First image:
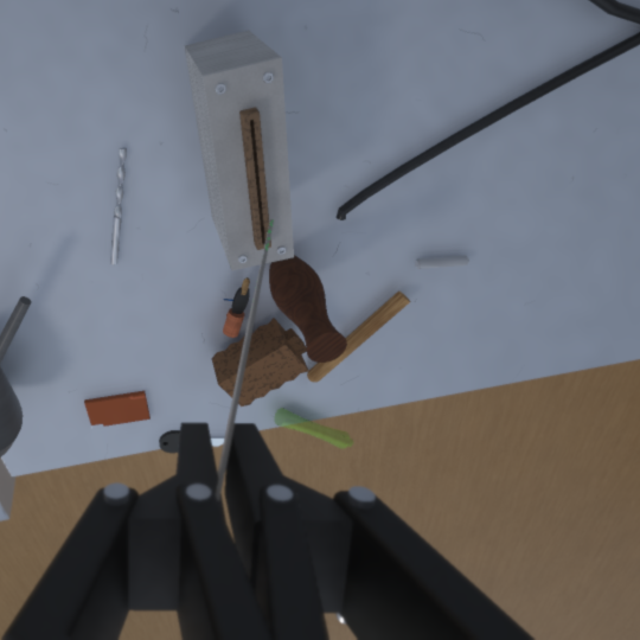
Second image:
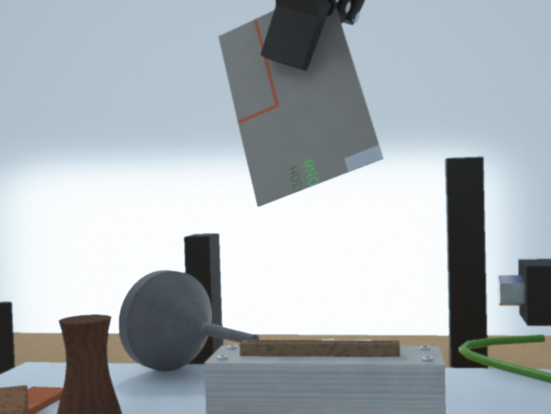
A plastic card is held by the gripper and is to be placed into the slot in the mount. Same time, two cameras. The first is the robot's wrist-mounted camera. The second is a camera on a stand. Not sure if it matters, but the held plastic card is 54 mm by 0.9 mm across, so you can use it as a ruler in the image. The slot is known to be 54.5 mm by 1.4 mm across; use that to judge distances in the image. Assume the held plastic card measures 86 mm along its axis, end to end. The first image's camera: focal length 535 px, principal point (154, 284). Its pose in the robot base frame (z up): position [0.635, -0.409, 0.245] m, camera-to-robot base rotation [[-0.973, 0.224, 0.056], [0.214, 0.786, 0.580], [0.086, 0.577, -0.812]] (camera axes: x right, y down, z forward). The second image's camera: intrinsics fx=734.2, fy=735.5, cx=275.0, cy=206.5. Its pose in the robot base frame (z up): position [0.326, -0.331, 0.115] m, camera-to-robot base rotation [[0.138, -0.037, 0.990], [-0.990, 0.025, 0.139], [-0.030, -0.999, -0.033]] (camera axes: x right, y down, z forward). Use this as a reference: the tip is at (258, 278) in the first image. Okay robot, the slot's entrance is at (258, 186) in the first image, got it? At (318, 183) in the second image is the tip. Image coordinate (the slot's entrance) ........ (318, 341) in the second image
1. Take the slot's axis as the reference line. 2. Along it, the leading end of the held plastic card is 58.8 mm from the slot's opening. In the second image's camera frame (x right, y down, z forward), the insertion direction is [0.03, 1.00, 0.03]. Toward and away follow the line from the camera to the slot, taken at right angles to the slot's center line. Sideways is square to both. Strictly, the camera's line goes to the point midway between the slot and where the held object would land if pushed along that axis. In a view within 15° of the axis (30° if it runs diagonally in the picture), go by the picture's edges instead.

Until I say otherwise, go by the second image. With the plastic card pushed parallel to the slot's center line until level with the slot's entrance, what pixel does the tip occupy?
(323, 333)
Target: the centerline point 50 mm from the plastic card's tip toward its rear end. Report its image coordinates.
(290, 78)
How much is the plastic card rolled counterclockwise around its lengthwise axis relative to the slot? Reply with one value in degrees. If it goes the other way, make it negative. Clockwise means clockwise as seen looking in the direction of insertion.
-11.8
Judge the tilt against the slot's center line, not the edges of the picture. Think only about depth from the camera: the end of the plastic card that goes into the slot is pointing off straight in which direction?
Toward the camera
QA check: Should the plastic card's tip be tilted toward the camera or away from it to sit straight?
The tip should be tilted 25.5° away from the camera.
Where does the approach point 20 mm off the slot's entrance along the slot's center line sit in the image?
(317, 288)
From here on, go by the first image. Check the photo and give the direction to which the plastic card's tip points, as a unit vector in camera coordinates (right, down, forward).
[0.26, -0.79, 0.55]
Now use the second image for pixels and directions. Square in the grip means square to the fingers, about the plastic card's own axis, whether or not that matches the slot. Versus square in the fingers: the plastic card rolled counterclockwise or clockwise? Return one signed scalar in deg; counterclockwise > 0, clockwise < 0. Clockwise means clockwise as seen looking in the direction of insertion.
+2.2
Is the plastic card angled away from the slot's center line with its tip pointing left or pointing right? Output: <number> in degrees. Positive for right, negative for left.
+12.1
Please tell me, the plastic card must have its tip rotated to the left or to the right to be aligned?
To the left.
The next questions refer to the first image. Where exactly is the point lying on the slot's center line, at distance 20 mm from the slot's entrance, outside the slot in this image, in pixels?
(271, 210)
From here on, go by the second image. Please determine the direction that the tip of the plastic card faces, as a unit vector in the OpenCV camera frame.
[0.21, 0.89, -0.40]
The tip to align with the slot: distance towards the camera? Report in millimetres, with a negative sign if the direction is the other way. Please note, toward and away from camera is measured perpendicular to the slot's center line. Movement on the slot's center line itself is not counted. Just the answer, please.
+14.3
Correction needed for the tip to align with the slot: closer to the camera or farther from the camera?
closer
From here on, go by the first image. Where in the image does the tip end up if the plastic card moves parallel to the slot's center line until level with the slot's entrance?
(222, 194)
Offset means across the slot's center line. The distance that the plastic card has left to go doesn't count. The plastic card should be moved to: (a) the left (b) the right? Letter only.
b
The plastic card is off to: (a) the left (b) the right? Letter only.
a
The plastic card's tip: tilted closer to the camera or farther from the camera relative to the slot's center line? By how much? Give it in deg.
closer, 7.8°
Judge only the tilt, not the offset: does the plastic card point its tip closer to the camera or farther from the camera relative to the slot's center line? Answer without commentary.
closer
